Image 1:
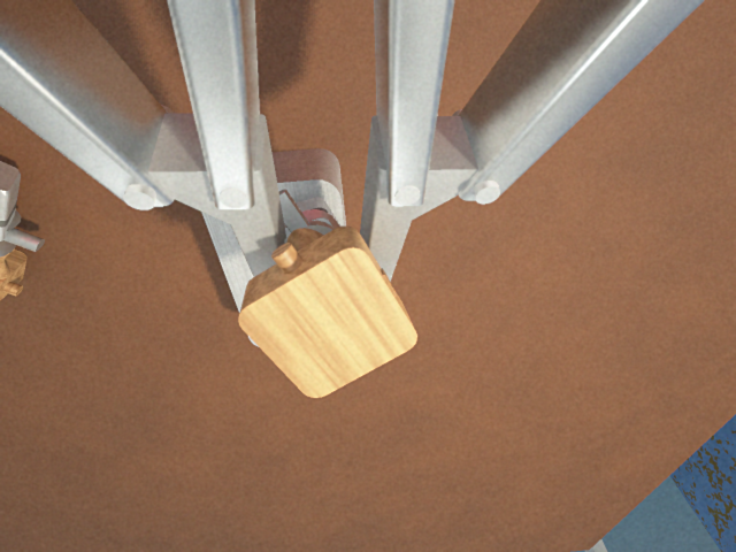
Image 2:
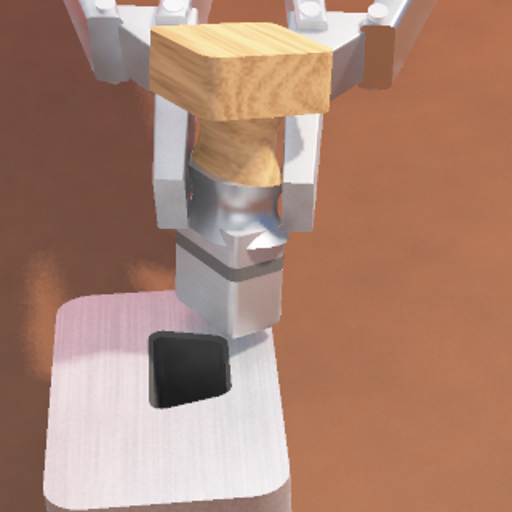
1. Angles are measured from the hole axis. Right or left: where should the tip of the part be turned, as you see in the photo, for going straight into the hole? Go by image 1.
right
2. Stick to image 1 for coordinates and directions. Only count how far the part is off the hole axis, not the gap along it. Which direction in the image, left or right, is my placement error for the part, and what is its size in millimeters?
Right, 6 mm
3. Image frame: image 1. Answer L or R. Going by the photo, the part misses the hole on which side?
R
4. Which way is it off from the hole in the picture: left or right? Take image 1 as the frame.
Right
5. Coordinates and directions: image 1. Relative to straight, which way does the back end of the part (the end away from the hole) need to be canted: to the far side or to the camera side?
Far side
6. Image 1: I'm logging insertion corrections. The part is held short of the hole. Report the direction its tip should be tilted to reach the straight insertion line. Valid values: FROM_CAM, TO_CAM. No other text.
TO_CAM
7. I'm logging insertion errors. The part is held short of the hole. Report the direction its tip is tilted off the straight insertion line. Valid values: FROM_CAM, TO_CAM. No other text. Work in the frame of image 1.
FROM_CAM
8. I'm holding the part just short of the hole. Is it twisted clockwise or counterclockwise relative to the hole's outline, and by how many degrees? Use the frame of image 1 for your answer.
Counterclockwise, 24 degrees.
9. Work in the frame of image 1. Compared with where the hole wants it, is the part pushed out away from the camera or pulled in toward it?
Pulled in
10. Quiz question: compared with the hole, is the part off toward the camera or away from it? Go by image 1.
Toward it
